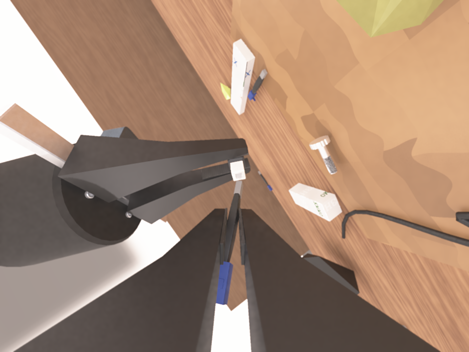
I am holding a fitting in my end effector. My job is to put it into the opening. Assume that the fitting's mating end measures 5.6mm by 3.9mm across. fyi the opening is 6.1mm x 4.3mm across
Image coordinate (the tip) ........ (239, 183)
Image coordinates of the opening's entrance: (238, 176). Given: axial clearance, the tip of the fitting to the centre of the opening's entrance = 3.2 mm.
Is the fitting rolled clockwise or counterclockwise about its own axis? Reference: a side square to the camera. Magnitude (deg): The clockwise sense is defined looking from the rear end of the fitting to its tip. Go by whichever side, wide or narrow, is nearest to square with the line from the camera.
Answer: Hard to tell from this view: probably between 15 degrees clockwise and 35 degrees counterclockwise. I'd look again from closer, or from another side.
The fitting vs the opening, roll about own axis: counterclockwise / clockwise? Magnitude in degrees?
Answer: Hard to tell from this view: somewhere between 10 degrees clockwise and 40 degrees counterclockwise. I'd look again from closer, or from another side.
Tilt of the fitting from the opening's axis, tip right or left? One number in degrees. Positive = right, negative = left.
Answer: +16
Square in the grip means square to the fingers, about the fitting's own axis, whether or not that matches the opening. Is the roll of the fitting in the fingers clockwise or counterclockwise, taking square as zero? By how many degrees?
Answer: Can't tell exactly from this view: probably between 20 degrees clockwise and 29 degrees counterclockwise. I'd look again from closer, or from another side.
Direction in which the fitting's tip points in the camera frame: [0.17, -0.81, 0.57]
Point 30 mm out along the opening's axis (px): (245, 219)
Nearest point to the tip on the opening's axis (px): (239, 179)
